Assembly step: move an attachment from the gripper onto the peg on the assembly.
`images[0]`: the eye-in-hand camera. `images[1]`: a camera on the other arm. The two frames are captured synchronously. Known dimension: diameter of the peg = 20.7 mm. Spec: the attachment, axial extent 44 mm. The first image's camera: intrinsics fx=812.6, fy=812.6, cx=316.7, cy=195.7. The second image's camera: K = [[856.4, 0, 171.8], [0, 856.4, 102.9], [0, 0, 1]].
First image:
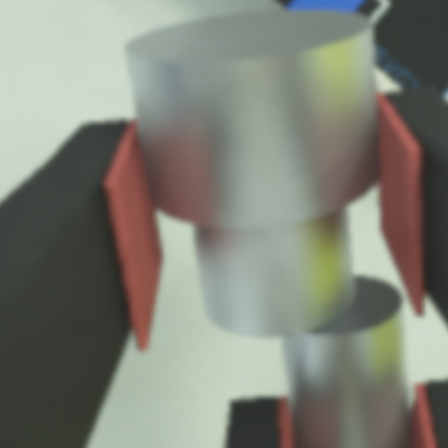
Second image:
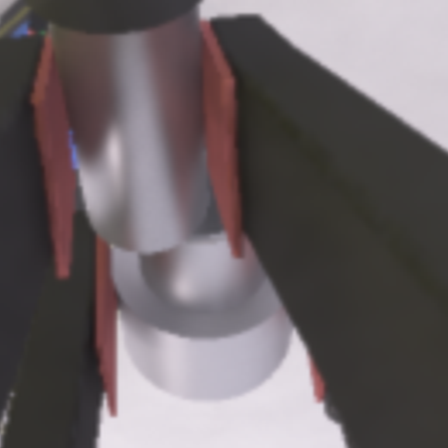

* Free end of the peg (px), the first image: (339, 302)
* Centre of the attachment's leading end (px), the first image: (279, 297)
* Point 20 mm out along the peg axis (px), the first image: (328, 187)
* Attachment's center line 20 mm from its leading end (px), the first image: (266, 185)
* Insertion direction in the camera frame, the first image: [0.10, 0.93, 0.35]
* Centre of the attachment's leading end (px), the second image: (202, 184)
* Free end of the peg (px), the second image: (147, 202)
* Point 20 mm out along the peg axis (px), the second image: (155, 267)
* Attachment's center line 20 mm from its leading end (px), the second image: (204, 252)
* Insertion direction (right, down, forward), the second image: [-0.06, -0.70, -0.72]
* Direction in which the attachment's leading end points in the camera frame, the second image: [-0.05, -0.72, -0.69]
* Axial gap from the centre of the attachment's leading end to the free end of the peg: 0.5 mm
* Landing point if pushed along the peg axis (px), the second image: (201, 182)
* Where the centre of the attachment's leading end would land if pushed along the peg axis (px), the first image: (280, 300)
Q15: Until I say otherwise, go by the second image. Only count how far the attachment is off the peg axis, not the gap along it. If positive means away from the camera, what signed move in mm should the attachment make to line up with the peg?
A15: -3.3 mm
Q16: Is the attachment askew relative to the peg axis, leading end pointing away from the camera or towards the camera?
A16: Away
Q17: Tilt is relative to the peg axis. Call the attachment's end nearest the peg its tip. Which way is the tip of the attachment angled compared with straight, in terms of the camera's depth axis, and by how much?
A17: Away from the camera, 2°
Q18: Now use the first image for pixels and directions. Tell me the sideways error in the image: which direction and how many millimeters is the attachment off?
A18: Left, 9.7 mm
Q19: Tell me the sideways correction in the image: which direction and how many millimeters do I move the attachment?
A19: Right, 9.7 mm
